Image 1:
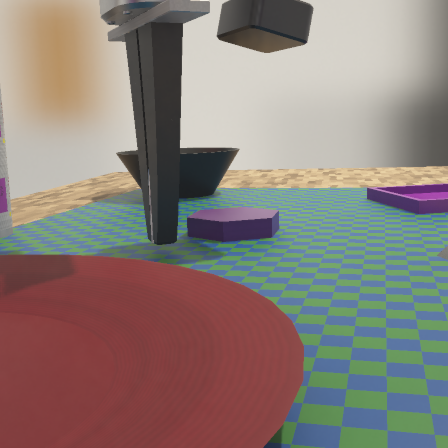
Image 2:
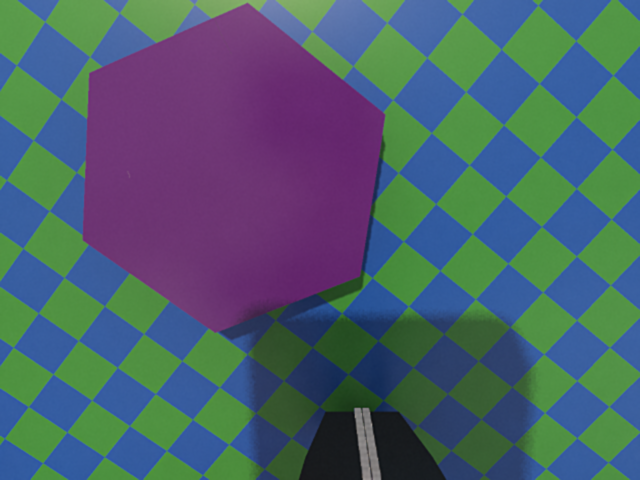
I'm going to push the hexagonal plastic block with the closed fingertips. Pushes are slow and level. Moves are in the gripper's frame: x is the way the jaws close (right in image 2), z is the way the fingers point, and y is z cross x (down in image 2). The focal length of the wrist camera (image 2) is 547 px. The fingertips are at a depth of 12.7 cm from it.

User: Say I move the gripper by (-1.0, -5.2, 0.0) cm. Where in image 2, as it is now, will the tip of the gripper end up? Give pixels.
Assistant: (316, 210)

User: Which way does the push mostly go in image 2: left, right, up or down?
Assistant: up

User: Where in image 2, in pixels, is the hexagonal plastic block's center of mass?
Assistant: (235, 175)

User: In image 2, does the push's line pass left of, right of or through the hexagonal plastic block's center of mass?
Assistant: Right of it

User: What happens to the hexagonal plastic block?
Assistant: It slides, and turns counterclockwise by about 15° (seen from above).
